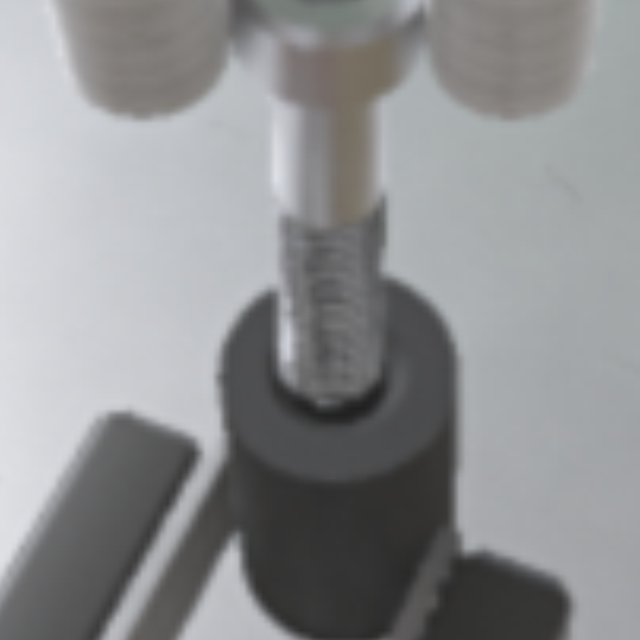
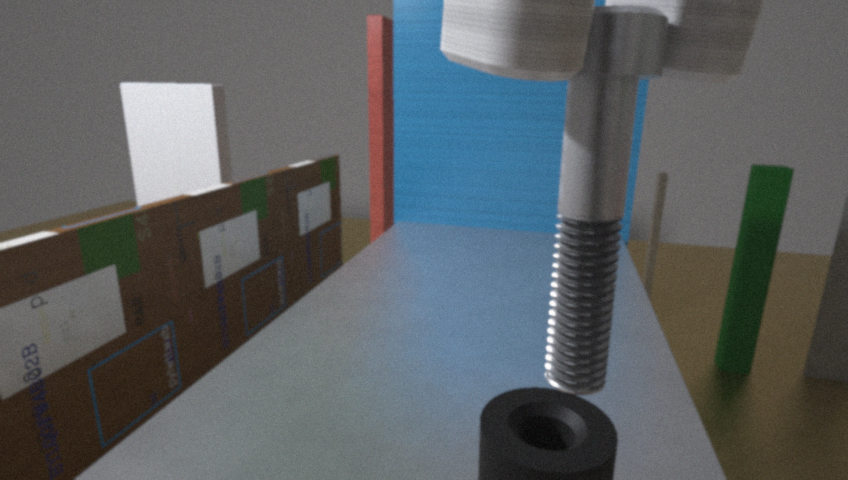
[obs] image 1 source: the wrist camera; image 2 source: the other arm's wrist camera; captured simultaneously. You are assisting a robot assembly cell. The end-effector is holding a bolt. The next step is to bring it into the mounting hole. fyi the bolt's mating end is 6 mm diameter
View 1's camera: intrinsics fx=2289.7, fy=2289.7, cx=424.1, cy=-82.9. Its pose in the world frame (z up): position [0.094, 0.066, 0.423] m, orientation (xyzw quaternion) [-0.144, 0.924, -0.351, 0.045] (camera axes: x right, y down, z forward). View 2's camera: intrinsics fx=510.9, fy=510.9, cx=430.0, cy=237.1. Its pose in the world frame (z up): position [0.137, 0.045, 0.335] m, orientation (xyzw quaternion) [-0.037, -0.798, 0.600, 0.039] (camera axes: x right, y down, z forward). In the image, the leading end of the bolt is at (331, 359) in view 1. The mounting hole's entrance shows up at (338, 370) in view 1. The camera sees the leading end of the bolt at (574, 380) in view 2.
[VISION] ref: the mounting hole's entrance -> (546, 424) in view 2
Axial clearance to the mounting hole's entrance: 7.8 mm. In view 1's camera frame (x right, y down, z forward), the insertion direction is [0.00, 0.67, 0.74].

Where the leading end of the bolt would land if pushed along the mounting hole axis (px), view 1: (335, 428)
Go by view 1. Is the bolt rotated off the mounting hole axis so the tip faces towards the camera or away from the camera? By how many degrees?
Towards, 1°
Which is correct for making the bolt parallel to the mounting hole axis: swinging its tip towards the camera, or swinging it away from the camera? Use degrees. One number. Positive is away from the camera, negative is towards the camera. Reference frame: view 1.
1
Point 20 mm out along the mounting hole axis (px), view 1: (327, 180)
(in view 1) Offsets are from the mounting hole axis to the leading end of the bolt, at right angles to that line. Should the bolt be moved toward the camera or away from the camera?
away from the camera
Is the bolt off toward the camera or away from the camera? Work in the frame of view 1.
toward the camera
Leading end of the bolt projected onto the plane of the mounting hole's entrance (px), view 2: (568, 446)
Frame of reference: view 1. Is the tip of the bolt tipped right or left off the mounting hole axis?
Left
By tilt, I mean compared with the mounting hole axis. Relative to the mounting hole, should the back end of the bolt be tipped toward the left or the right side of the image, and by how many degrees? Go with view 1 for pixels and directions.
Toward the left side, 2 degrees
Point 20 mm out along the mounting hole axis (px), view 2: (559, 253)
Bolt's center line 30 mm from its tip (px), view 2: (604, 64)
